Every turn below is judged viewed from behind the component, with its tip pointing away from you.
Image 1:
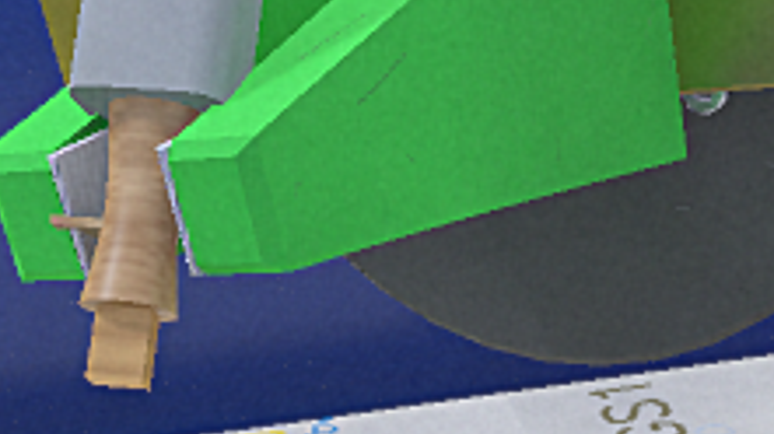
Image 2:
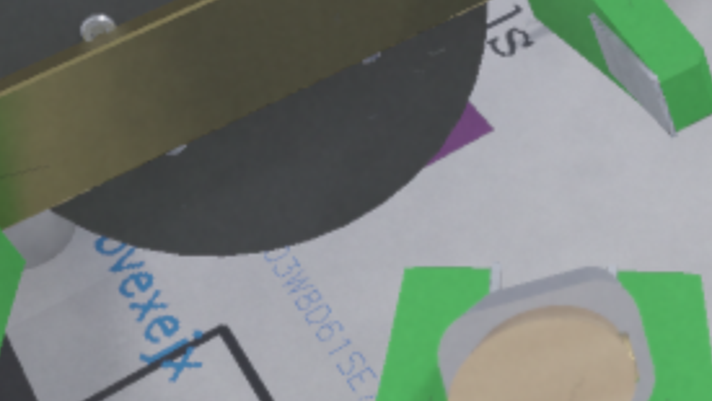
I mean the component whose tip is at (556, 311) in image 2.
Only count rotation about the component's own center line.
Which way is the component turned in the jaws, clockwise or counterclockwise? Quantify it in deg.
16 degrees counterclockwise
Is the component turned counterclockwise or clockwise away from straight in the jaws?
Counterclockwise
